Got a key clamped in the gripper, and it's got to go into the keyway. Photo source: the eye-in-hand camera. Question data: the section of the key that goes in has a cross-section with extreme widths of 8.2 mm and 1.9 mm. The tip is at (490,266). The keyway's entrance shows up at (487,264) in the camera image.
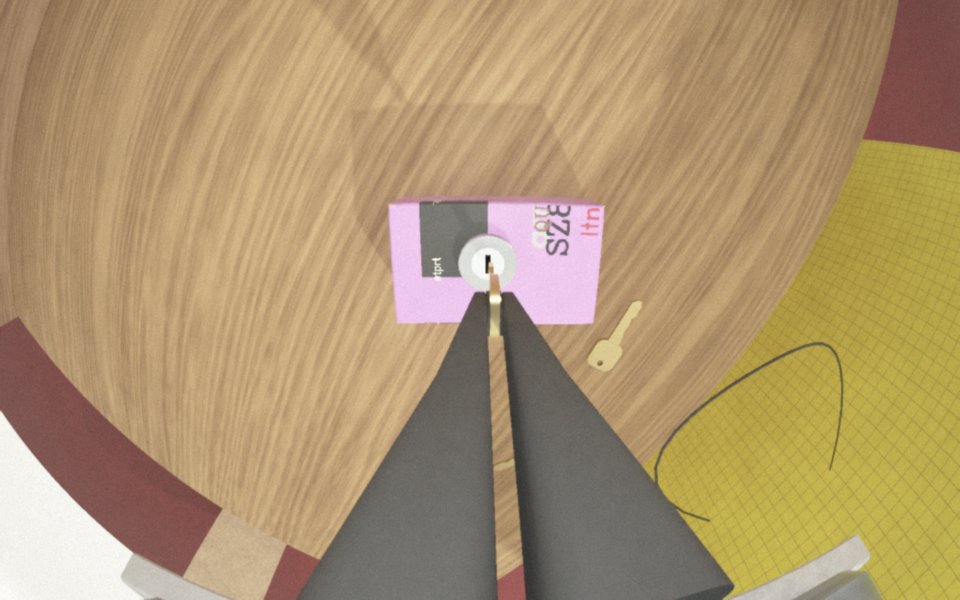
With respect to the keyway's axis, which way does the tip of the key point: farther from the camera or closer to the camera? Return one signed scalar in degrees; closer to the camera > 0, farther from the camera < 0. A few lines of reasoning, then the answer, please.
If it were straight, the key would be seen about 16° from end-on
It's seen about 19° from end-on
Its rear end leans 19 - 16 = 3° farther from the camera, so its tip points closer to the camera
So: 3
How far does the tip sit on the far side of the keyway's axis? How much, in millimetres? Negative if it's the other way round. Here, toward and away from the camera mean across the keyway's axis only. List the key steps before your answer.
Tip at (490,266), keyway at (487,264)
Gap along the axis ≈ 2.4 mm
Pushed straight in, it lands at (490,265)
Its miss has a component of 1.2 px farther from the camera
Scale that way ≈ 2.21 px/mm
Offset = 1.2 / 2.21 = 0.5 mm
So: 0.5
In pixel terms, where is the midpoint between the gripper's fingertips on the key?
(493,302)
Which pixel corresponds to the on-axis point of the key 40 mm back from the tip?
(494,306)
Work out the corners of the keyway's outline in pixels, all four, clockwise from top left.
(485,254), (490,254), (490,273), (485,273)
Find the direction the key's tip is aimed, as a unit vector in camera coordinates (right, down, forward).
[0.00, -0.41, 0.91]
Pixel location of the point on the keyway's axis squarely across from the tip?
(488,265)
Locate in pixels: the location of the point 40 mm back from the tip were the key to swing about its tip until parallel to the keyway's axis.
(492,300)
